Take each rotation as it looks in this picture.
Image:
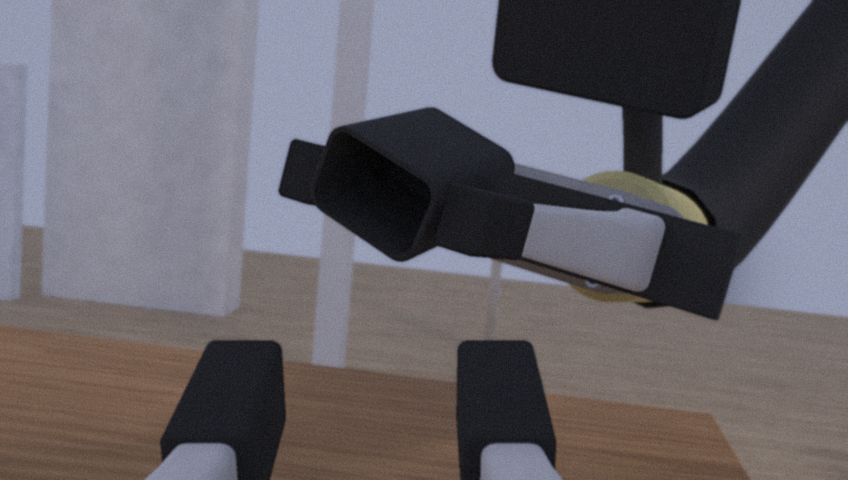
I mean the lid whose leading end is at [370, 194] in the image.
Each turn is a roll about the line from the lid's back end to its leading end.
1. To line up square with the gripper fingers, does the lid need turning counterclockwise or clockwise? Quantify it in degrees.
Counterclockwise, 16.7°
